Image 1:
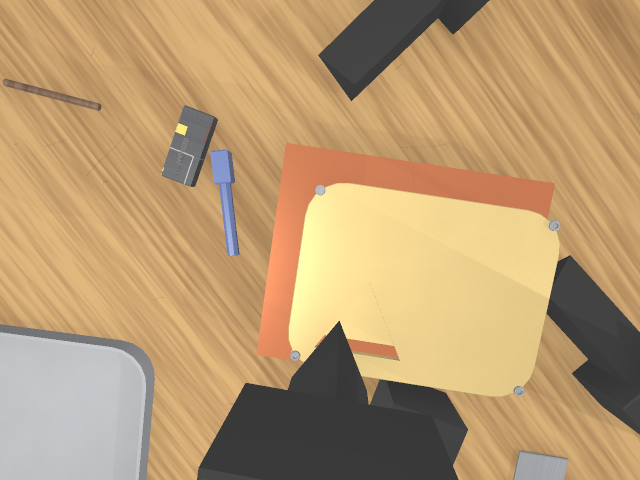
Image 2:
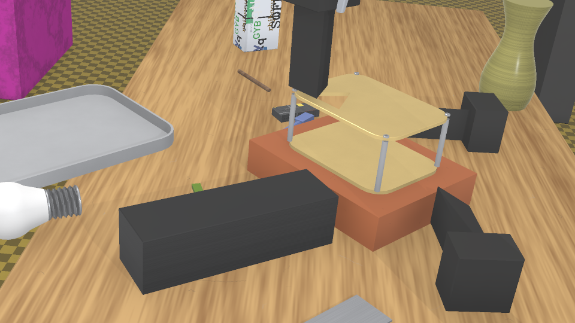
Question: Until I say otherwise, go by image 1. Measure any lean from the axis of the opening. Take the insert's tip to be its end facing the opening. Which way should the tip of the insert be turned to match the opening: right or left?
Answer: Left
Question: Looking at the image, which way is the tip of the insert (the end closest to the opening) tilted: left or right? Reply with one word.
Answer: right
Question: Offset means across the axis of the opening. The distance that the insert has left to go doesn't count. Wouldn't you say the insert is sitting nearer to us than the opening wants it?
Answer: No
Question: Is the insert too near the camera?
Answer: No
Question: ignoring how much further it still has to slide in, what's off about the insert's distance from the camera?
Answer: it's too far
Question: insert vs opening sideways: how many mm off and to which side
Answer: 15.5 mm, left
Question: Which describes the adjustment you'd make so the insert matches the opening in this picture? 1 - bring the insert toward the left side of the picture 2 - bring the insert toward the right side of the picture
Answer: 2
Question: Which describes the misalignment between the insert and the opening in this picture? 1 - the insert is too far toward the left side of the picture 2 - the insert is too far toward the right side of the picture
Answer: 1
